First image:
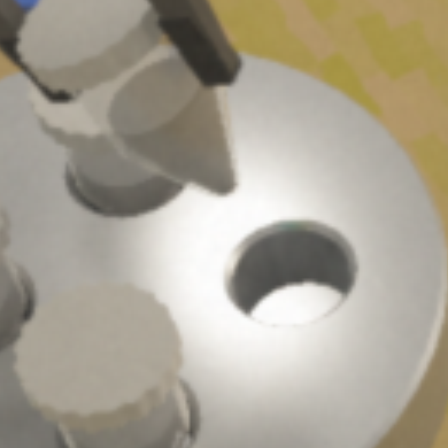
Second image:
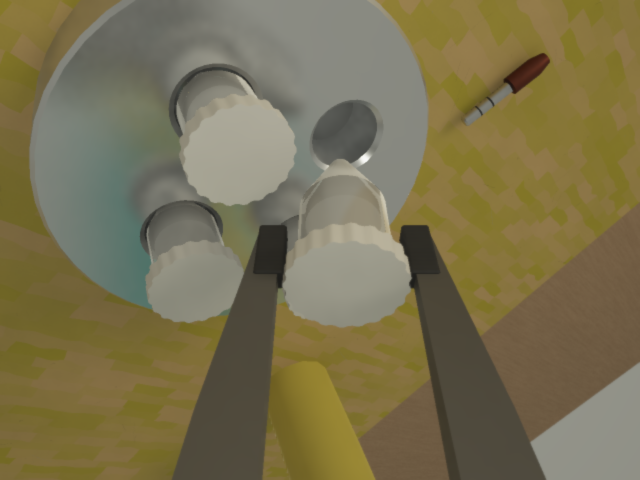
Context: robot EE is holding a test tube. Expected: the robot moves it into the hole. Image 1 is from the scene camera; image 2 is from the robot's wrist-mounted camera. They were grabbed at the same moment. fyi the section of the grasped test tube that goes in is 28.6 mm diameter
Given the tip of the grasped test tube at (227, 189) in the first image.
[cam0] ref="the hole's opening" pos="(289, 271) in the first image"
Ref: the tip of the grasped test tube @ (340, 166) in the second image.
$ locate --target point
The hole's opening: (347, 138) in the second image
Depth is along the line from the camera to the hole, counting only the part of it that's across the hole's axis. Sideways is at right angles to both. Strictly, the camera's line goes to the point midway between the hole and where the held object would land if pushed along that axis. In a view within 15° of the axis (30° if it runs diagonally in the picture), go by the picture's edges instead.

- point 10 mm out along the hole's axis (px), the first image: (284, 247)
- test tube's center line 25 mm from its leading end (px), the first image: (173, 119)
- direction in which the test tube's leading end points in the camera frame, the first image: [0.35, 0.60, 0.72]
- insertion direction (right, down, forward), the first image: [-0.01, 0.56, 0.83]
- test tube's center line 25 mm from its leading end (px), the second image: (342, 209)
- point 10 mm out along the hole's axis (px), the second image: (357, 150)
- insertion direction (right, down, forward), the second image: [-0.37, -0.63, 0.68]
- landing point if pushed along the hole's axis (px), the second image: (316, 136)
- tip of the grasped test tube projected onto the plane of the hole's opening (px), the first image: (243, 249)
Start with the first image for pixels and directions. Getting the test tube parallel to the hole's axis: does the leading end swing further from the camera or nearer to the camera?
further
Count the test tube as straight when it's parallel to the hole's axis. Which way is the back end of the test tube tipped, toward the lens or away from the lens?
Away from the lens
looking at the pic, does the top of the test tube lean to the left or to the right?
left
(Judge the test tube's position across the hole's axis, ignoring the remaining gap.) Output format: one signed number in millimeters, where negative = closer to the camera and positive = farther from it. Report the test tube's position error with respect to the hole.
10.3
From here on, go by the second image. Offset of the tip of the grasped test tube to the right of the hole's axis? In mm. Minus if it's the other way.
-9.1
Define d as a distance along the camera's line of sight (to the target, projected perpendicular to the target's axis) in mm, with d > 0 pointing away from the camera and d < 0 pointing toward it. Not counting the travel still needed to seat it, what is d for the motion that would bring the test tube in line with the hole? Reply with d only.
10.9
